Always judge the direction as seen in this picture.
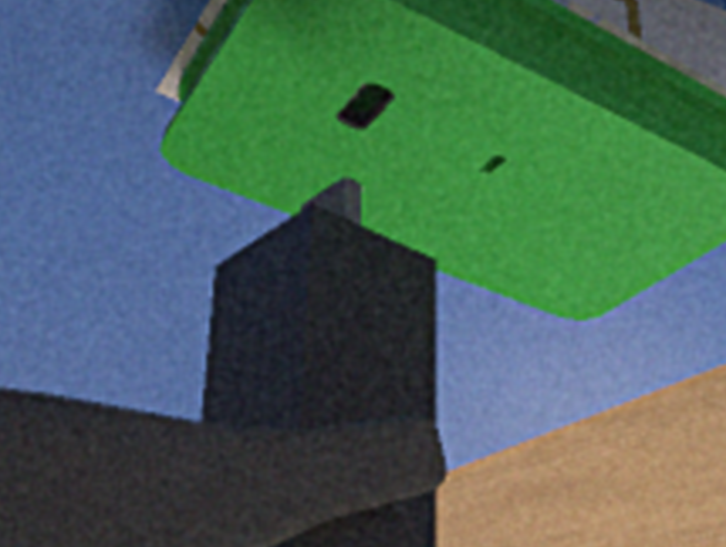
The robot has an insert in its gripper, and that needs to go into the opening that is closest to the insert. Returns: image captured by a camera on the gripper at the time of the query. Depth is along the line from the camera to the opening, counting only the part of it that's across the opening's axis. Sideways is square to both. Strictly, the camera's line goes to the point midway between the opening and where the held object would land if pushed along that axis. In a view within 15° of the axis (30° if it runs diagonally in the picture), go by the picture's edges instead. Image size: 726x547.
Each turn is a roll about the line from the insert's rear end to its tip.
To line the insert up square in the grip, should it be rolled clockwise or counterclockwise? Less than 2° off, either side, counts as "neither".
clockwise

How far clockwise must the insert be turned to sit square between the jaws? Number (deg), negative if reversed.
17.6

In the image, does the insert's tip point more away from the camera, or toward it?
away
